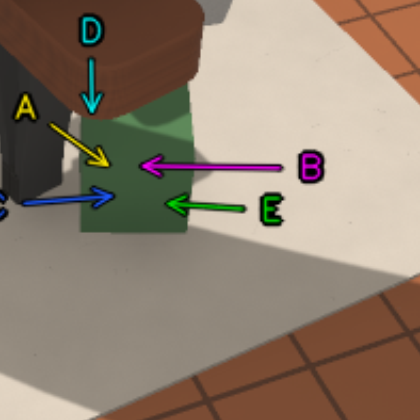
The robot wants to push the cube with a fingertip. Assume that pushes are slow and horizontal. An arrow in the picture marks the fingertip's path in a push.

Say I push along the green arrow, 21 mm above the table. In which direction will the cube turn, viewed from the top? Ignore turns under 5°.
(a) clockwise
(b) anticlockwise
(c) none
a
